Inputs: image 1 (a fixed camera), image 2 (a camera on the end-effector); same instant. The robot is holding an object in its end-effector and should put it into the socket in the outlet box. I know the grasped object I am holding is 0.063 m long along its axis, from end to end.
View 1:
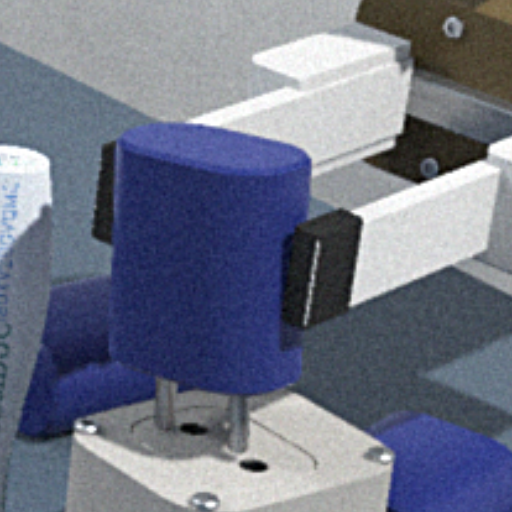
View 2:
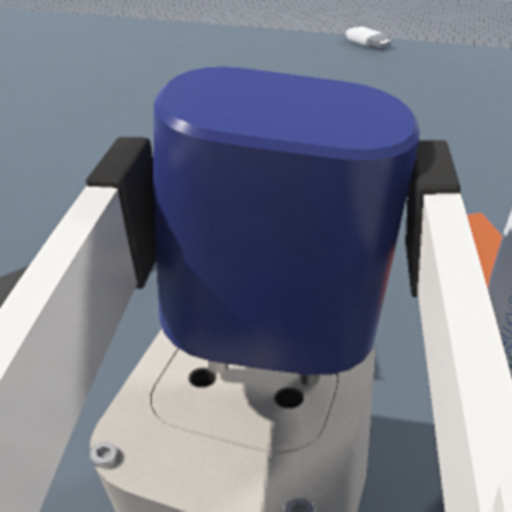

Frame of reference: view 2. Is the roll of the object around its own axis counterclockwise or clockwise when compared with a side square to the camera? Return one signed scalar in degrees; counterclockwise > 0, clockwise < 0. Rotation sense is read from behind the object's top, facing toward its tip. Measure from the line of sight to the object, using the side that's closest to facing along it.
-3
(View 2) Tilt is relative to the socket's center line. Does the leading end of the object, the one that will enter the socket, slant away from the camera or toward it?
away
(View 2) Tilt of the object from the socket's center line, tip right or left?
left
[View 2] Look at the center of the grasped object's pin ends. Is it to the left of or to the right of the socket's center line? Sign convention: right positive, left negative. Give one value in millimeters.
4.1
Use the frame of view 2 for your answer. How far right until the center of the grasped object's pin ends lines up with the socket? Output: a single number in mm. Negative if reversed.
-4.1
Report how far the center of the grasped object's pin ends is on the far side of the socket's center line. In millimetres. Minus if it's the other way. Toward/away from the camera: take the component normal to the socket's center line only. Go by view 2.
2.4
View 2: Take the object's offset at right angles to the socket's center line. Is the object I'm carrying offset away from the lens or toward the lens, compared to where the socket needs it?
It's offset away from the lens.
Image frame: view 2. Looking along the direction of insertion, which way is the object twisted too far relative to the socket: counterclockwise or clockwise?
counterclockwise
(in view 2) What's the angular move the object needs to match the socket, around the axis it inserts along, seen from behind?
12 degrees clockwise
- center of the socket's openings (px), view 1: (223, 447)
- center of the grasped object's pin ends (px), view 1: (200, 439)
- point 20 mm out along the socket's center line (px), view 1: (234, 359)
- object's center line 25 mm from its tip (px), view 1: (205, 324)
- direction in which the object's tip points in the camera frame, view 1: [-0.01, 0.96, 0.26]
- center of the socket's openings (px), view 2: (244, 388)
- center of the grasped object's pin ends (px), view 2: (263, 374)
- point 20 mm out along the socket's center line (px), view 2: (236, 319)
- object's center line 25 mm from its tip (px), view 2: (270, 288)
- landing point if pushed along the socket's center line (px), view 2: (263, 378)
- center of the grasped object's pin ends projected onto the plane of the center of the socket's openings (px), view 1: (200, 445)
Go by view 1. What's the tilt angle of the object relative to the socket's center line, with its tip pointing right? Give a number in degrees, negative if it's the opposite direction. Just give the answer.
4
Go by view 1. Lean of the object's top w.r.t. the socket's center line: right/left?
left
